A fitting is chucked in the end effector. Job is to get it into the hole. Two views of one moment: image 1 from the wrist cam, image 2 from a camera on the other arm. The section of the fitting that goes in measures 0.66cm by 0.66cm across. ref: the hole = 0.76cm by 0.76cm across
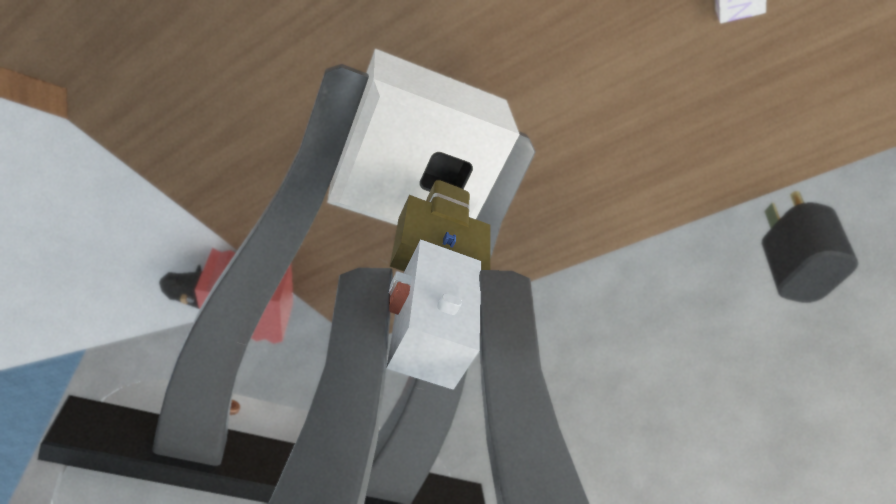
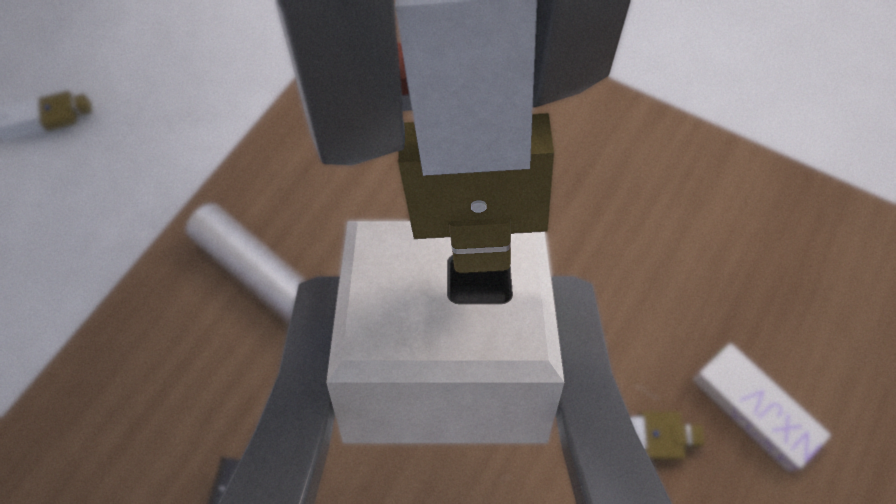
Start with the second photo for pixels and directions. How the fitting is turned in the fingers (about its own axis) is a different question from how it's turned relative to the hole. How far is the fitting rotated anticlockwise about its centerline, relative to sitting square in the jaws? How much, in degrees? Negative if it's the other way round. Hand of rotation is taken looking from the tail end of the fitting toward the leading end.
-21

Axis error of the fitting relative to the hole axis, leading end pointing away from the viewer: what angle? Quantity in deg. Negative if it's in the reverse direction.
7

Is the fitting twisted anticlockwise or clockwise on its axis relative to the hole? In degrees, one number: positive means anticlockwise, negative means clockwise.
1

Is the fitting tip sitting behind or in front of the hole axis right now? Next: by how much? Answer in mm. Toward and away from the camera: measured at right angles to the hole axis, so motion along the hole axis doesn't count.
1 mm in front

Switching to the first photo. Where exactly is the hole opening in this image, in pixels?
[446, 176]

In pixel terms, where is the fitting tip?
[446, 199]

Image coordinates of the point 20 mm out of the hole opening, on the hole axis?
[455, 234]

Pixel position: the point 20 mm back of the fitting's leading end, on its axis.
[439, 272]

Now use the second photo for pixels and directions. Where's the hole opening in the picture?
[479, 278]

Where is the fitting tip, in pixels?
[481, 249]

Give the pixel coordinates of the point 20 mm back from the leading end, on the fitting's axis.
[474, 132]

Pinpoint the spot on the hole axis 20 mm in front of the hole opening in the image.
[486, 161]

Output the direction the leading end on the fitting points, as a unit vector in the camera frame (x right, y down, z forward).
[0.08, 0.54, 0.84]

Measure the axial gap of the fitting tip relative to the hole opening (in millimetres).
7

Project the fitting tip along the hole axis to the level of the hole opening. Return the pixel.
[479, 284]

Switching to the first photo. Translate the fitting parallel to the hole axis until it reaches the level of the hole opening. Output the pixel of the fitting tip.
[443, 180]
